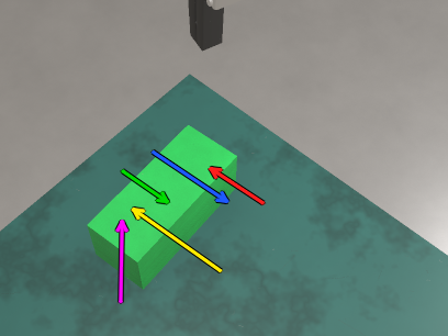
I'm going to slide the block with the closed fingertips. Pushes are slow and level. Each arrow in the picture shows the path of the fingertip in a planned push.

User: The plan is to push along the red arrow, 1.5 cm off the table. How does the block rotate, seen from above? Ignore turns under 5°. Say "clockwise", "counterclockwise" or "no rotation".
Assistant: counterclockwise

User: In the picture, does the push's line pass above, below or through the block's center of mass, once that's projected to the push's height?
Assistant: Above it

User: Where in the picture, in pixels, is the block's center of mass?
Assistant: [166, 205]

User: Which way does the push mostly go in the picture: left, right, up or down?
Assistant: left

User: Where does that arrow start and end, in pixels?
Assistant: From [262, 202] to [211, 168]
